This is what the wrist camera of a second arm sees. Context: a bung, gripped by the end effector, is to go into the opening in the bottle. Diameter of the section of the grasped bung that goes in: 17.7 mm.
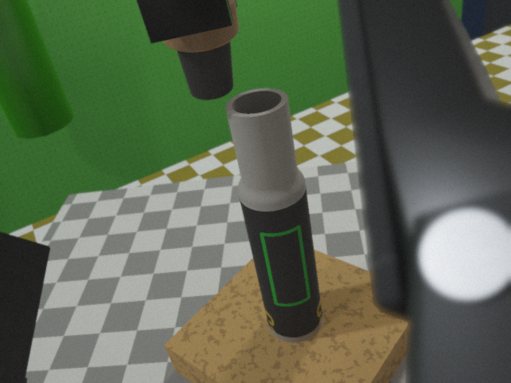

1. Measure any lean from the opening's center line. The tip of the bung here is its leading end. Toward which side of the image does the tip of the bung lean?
Left
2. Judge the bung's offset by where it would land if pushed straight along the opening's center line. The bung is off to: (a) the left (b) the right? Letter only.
a
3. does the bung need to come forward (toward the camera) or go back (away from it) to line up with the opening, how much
forward, 1.8 mm
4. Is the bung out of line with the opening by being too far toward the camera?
No
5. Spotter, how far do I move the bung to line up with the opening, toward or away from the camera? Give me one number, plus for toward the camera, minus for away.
+1.8 mm
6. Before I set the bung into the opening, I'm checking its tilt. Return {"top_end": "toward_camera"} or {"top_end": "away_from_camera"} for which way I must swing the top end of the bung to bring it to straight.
{"top_end": "away_from_camera"}
